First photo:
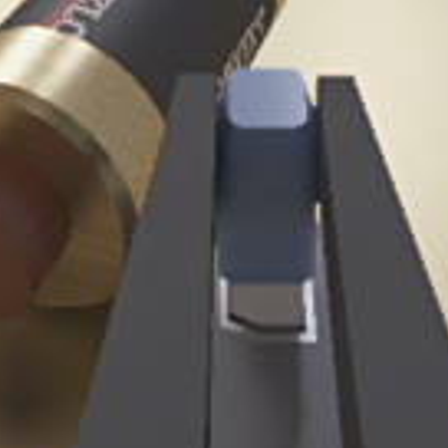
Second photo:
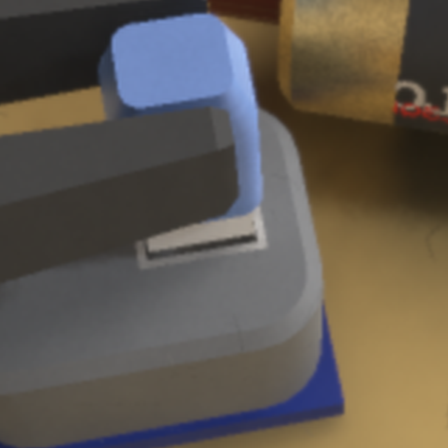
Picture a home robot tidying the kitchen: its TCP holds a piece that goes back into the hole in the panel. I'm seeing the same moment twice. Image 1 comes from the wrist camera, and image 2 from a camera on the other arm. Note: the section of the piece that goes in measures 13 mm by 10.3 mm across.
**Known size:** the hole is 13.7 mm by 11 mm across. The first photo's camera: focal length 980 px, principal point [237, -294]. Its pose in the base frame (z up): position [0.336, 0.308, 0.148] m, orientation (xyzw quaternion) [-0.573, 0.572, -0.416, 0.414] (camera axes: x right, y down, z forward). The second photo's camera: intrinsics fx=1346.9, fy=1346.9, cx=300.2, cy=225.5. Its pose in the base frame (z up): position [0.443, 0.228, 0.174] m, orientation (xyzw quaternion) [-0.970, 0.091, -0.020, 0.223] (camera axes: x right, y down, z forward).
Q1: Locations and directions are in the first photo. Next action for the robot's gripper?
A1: It's lined up and straight, so push it straight in.
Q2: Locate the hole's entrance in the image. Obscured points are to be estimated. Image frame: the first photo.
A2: [266, 290]
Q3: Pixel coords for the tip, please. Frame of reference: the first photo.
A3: [265, 284]
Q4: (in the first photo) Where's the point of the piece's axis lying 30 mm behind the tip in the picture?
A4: [267, 113]
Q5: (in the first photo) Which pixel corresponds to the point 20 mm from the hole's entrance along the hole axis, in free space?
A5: [267, 179]
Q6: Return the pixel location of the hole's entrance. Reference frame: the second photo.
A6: [195, 211]
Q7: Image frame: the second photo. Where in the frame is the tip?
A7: [195, 206]
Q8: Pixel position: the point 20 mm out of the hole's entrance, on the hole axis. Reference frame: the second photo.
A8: [182, 130]
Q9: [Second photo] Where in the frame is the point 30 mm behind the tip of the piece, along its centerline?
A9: [174, 75]
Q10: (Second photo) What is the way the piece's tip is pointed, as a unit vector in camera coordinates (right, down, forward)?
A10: [0.00, 0.44, 0.90]
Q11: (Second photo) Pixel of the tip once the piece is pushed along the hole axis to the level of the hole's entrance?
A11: [196, 210]
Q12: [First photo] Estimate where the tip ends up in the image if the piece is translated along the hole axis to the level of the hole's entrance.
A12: [264, 290]
